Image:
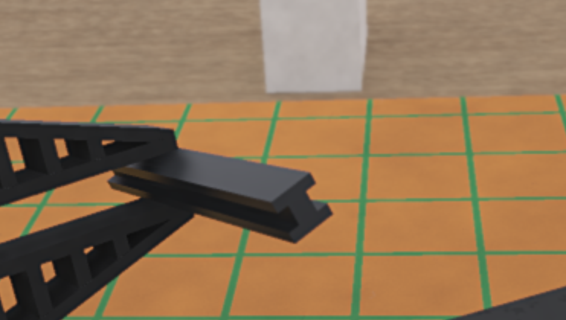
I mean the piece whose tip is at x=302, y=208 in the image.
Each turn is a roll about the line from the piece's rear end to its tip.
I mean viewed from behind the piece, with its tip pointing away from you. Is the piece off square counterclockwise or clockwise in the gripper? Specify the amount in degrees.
Clockwise, 18°
